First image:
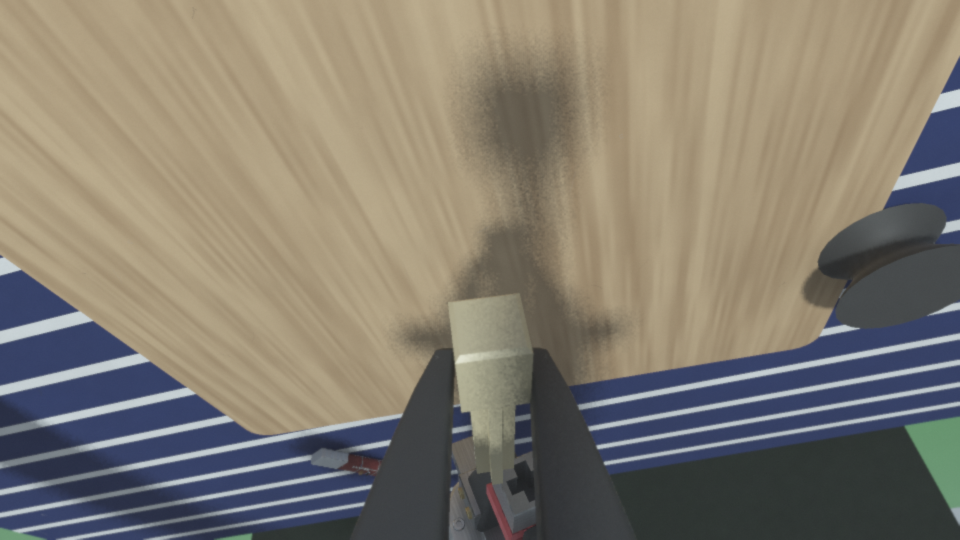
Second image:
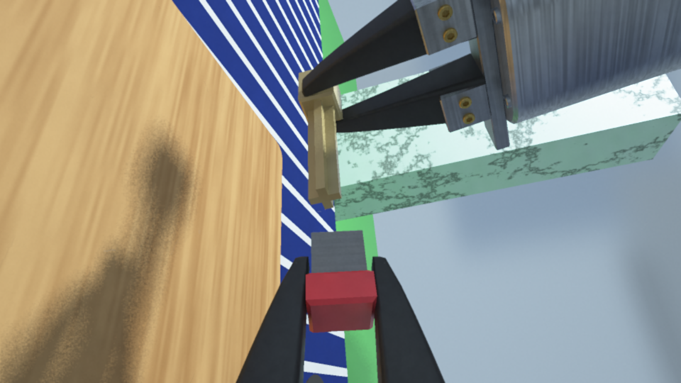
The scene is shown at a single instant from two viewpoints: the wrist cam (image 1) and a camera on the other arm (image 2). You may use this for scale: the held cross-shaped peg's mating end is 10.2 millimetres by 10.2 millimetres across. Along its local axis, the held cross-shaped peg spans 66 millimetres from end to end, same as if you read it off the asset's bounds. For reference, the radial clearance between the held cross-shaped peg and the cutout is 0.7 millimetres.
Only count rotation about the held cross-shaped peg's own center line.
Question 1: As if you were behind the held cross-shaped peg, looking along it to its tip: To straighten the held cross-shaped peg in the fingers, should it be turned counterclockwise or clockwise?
Clockwise
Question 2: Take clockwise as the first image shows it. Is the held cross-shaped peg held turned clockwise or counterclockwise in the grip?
Counterclockwise
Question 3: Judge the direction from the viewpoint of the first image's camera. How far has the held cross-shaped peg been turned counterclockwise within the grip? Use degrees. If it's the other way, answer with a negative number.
+8
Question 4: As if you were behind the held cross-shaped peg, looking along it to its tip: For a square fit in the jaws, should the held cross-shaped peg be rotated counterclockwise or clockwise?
Clockwise
